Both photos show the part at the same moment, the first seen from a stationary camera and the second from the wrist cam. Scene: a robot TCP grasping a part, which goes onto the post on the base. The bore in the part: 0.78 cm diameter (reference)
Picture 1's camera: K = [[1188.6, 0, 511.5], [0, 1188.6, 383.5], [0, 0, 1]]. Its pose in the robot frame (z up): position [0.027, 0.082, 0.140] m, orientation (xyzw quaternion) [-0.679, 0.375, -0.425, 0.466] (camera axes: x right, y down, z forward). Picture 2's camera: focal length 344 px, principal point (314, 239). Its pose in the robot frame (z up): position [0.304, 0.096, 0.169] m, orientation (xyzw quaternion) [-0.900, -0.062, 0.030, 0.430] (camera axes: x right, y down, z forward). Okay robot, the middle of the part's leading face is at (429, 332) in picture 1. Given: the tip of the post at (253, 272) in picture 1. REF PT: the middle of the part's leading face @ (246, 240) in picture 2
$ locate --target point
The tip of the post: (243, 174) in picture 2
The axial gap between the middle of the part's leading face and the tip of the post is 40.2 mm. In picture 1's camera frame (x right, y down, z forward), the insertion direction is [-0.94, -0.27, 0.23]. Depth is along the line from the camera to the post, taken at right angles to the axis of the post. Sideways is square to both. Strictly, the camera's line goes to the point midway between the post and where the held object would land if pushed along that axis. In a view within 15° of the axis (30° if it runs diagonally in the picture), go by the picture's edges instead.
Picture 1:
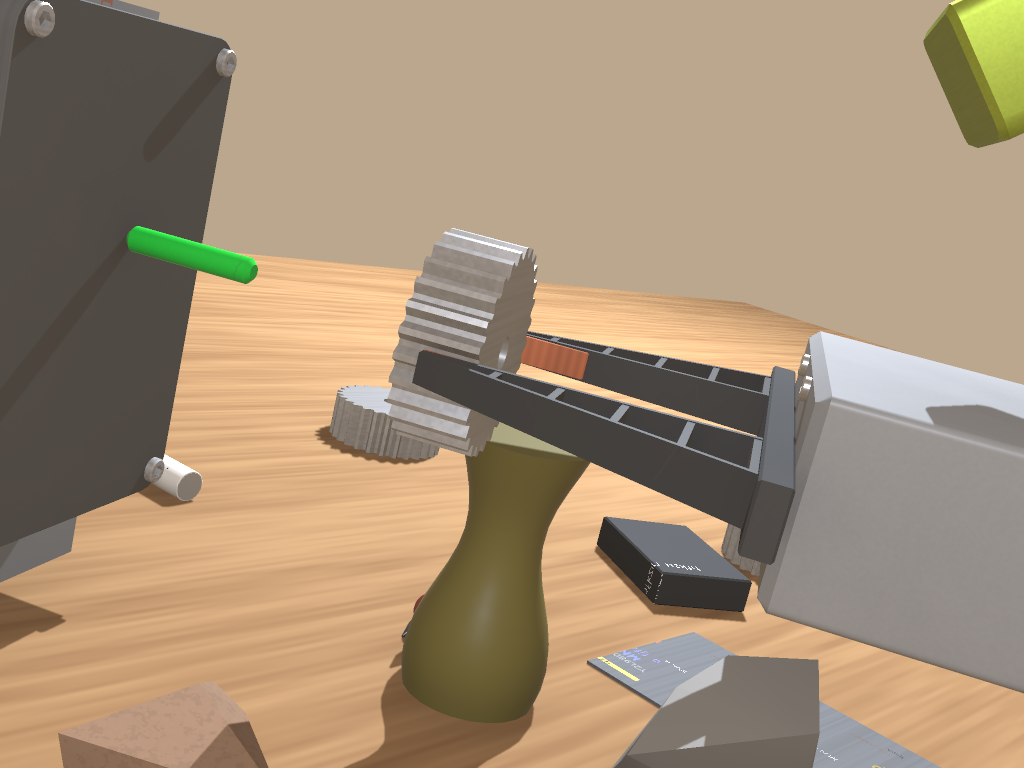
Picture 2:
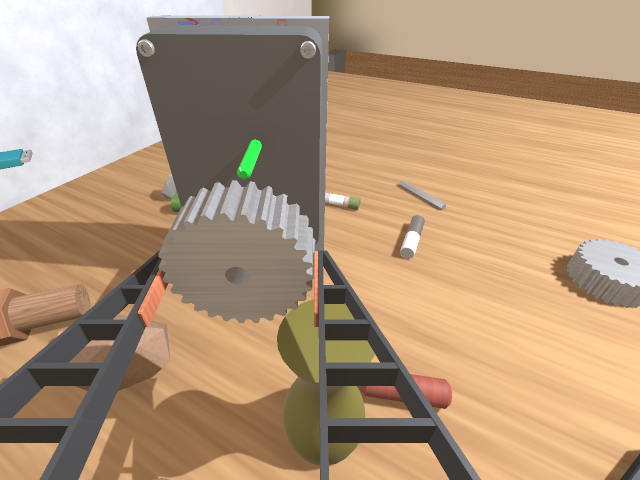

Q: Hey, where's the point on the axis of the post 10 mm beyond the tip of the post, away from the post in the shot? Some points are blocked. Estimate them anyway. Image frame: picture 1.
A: (293, 283)
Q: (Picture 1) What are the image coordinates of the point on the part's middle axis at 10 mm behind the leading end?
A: (471, 344)
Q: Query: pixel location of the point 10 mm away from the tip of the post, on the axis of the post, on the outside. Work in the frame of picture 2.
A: (238, 186)
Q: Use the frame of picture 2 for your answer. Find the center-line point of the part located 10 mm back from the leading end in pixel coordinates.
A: (241, 259)
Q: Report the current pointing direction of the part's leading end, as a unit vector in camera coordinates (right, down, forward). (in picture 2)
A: [0.00, -0.63, 0.77]
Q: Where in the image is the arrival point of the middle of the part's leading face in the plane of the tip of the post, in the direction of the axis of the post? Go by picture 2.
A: (264, 182)
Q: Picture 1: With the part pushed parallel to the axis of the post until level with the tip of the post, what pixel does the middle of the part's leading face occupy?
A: (269, 286)
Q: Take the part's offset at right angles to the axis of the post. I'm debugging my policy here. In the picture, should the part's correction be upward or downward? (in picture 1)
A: Upward
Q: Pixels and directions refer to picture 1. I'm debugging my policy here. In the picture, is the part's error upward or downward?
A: Downward
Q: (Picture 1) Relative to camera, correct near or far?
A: Near
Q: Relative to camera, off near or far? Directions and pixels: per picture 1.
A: Far
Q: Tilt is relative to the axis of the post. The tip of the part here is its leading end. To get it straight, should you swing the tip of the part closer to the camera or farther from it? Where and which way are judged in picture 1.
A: farther
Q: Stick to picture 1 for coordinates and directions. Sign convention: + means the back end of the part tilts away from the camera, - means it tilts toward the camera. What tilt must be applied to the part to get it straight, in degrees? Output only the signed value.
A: -2
